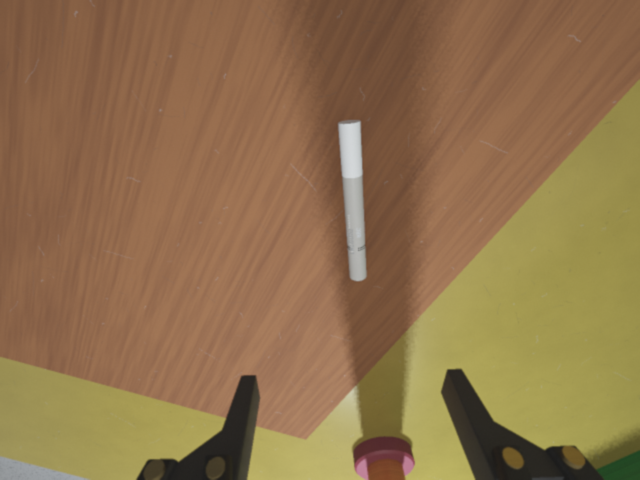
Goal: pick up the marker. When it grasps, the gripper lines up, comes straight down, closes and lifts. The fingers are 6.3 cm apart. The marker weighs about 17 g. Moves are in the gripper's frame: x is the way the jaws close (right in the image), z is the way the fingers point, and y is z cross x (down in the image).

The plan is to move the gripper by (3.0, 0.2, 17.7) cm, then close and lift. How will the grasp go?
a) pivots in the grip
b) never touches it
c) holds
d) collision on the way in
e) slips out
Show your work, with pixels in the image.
Open fingertips: (326, 195) and (401, 193)
Their height above the table: 0.4 cm
Way in: clear.
The fingers overlap it by 1.2 cm from their tips.
Width at the pads: 1.5 cm
Once gripped, the pads press on it head-on.
Weight: about 17 g
Center of mass: (354, 208), 1.1 cm horizontally from the middle of where it's gripped
The pads can hold that.
Answer: c

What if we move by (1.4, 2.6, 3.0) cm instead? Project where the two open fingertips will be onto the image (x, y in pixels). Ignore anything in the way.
(305, 361) and (440, 357)

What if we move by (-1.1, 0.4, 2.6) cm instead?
(241, 337) and (392, 332)

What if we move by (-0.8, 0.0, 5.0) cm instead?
(258, 293) and (389, 289)

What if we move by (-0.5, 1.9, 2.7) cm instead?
(261, 359) and (402, 354)

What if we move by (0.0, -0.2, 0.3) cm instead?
(259, 376) and (441, 370)

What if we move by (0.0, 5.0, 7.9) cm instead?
(286, 323) and (384, 321)

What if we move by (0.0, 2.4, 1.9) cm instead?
(271, 382) and (417, 377)
